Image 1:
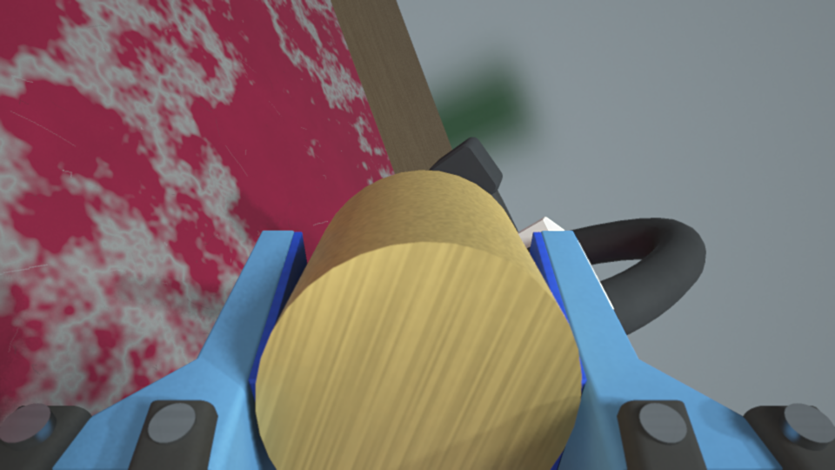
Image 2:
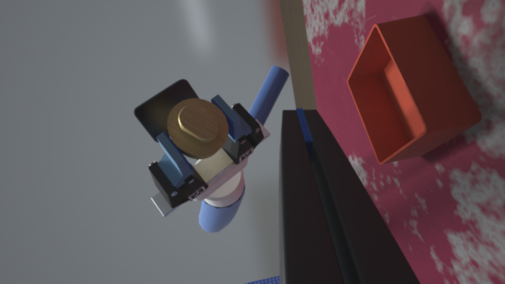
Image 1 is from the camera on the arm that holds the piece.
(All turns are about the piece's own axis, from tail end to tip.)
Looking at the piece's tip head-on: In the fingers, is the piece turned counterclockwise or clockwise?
counterclockwise

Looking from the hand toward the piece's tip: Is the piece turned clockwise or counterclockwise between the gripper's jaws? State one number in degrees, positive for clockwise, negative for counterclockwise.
+20

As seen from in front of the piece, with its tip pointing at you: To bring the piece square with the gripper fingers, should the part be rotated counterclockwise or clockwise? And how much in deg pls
clockwise, 20°
